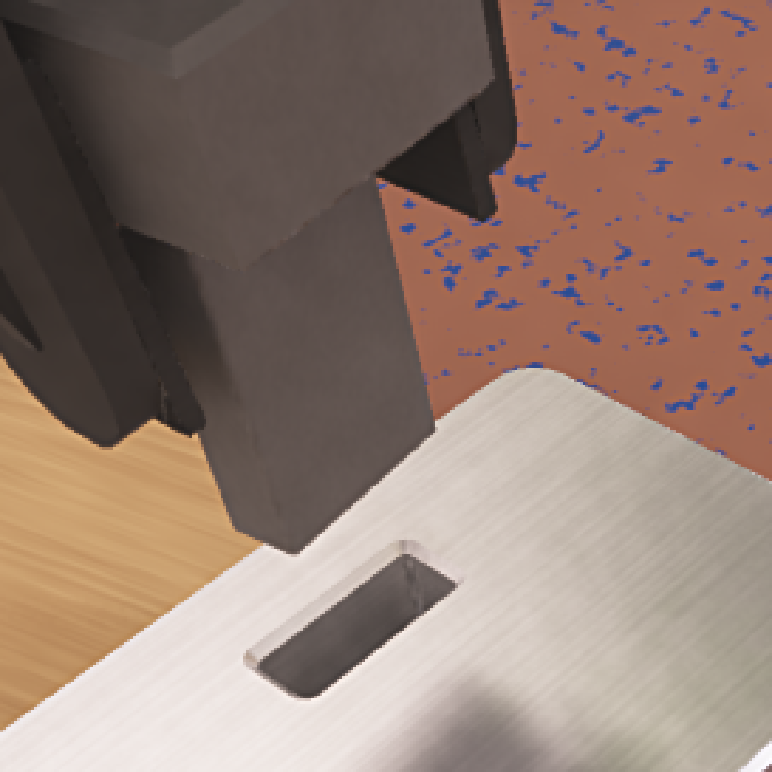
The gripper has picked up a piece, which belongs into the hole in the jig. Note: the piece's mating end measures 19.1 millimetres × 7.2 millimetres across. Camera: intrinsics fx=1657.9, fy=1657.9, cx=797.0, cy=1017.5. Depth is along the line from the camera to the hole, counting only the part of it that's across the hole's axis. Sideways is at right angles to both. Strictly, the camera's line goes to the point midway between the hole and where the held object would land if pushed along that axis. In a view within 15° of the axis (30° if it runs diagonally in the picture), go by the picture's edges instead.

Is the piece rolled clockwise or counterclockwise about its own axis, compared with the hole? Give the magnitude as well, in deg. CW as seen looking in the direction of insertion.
Counterclockwise, 7 degrees

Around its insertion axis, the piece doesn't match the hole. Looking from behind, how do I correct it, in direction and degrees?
Clockwise by 7°

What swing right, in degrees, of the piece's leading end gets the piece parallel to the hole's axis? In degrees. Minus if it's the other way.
0

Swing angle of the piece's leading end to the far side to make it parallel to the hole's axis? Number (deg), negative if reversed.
0

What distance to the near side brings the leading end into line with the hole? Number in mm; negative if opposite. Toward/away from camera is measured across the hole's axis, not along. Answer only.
-2.9

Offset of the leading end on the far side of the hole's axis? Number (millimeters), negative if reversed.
-2.9

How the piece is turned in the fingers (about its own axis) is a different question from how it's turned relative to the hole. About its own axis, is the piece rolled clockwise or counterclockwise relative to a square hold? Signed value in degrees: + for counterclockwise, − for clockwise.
7
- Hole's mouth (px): (356, 616)
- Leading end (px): (339, 483)
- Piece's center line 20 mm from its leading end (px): (272, 268)
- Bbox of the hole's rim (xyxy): [249, 543, 459, 695]
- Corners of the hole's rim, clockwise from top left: (249, 658), (402, 543), (459, 576), (306, 695)
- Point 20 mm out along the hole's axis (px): (298, 440)
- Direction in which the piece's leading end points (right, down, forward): [0.02, 0.55, 0.84]
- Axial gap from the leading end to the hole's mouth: 17.0 mm
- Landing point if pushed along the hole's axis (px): (384, 631)
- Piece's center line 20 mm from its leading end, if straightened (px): (272, 268)
